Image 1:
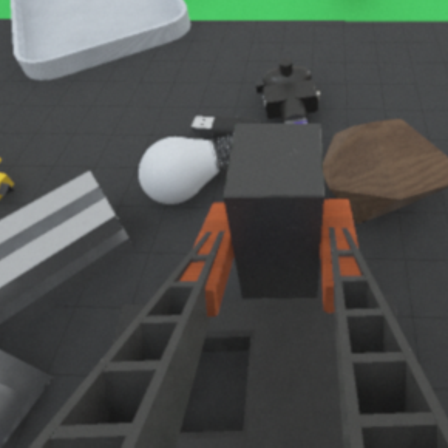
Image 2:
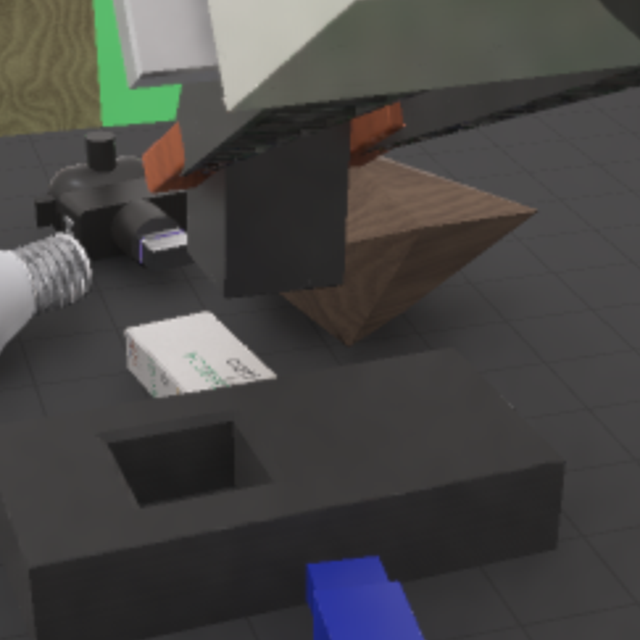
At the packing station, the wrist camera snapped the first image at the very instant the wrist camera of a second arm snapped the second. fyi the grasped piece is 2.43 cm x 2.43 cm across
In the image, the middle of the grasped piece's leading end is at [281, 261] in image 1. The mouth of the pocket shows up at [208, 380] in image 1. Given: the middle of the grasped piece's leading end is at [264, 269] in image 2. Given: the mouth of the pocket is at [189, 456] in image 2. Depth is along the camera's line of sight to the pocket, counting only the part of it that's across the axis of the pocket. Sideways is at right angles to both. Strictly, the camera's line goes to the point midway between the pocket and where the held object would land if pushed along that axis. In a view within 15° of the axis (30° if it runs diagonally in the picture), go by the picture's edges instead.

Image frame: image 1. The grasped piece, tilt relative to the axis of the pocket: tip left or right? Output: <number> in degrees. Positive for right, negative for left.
-3
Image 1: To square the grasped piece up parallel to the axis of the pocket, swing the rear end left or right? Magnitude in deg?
Left, 3 degrees
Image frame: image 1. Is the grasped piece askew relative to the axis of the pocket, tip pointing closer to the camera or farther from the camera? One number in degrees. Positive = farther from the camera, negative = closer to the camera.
0
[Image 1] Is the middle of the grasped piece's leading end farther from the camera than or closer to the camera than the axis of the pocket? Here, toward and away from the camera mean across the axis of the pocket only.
Farther
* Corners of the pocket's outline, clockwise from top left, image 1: [178, 337], [250, 334], [242, 429], [159, 432]
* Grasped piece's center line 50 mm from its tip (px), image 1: [277, 171]
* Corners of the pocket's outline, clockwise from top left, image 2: [106, 435], [233, 413], [276, 477], [141, 503]
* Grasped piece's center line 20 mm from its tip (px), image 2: [266, 172]
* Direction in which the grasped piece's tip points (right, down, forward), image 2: [-0.04, 0.87, 0.50]
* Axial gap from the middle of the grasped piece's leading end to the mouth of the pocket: 22.4 mm
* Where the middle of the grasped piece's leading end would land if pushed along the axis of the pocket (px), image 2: [265, 370]
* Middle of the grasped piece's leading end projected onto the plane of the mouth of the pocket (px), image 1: [285, 288]
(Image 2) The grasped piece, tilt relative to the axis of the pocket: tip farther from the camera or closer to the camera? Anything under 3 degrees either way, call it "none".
none
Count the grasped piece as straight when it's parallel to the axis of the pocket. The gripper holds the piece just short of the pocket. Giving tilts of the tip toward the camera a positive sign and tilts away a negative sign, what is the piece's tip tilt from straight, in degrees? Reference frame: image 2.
+2°
